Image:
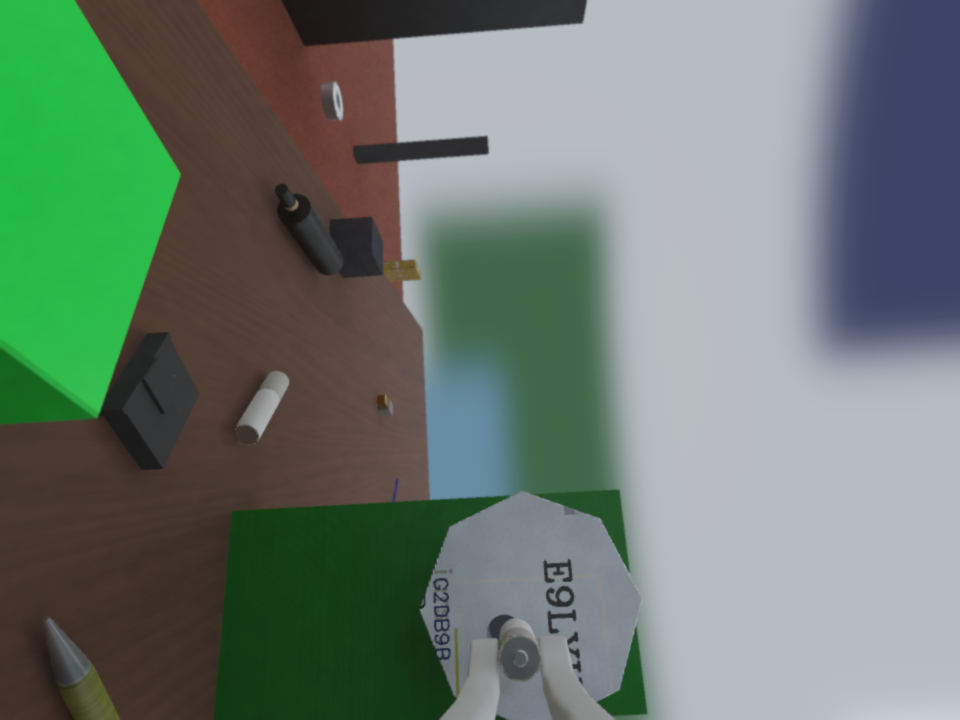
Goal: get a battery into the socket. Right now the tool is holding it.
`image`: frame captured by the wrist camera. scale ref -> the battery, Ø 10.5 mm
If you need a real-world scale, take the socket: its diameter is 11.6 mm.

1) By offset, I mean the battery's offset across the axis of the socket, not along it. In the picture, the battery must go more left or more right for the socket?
More left
